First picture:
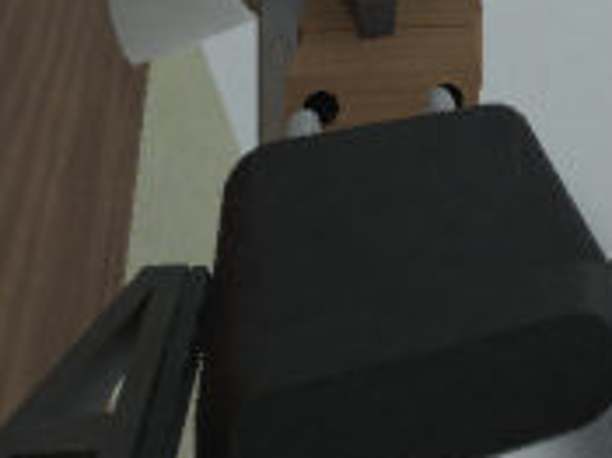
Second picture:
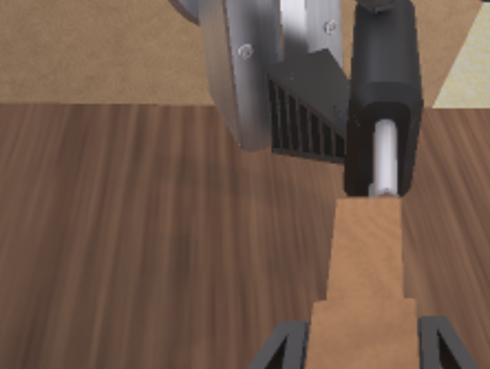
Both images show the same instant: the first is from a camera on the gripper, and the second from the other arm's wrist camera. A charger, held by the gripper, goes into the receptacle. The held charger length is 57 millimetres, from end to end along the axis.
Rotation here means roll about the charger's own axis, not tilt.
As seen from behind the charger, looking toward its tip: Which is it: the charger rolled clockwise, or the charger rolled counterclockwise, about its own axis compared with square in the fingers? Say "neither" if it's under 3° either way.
Counterclockwise
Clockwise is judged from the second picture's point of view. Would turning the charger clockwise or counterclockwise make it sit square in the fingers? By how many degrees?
5° counterclockwise
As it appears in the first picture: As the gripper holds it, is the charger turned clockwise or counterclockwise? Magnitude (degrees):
5° counterclockwise
